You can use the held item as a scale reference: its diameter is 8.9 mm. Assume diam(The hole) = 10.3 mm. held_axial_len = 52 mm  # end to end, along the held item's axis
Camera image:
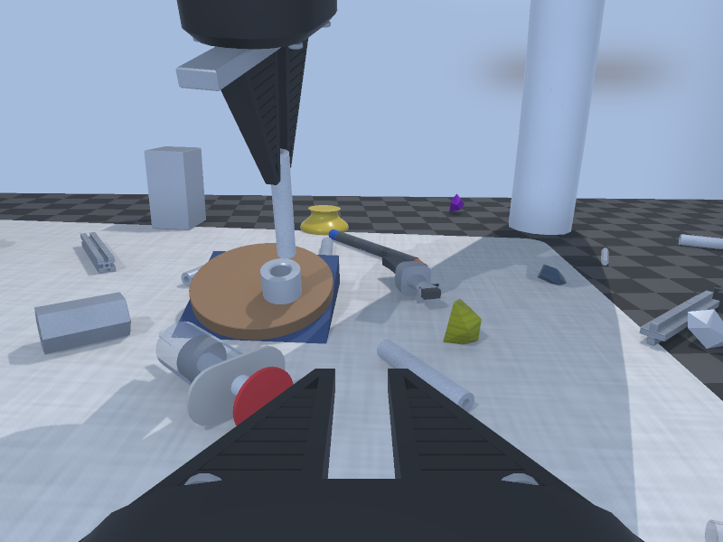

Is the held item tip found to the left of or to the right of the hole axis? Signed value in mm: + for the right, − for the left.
+3.8
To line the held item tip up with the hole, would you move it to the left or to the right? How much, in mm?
3.8 mm left
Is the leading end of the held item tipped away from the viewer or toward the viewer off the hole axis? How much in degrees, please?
0°
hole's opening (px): (280, 269)
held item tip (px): (286, 253)
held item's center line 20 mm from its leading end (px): (283, 217)
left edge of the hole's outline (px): (269, 270)
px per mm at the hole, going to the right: 2.0
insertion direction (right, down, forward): [-0.01, 0.81, 0.59]
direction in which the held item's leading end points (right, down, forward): [-0.02, 0.81, 0.59]
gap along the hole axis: 10.2 mm
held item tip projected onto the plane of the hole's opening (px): (288, 270)
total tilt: 0°
